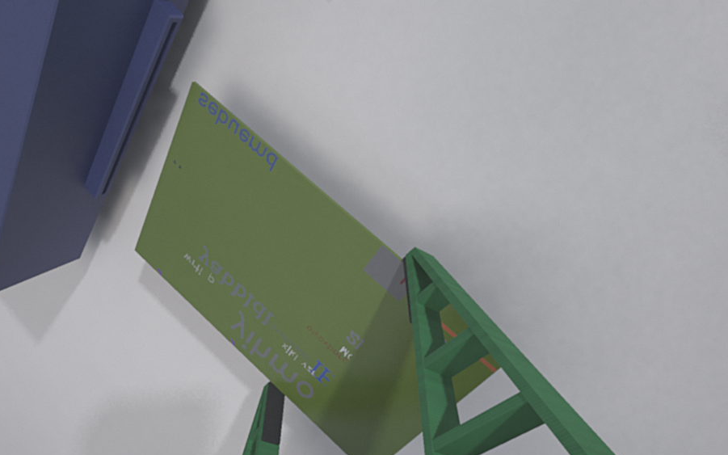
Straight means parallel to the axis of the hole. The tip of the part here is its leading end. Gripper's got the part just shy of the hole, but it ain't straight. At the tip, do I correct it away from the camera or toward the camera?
Toward
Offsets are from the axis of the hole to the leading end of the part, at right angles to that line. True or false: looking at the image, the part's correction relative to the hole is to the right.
True
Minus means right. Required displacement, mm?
-4.4 mm
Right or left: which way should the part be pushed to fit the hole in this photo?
It should be pushed to the right.
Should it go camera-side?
Yes.
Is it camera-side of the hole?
No.
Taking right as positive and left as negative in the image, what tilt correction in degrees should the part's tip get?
5°
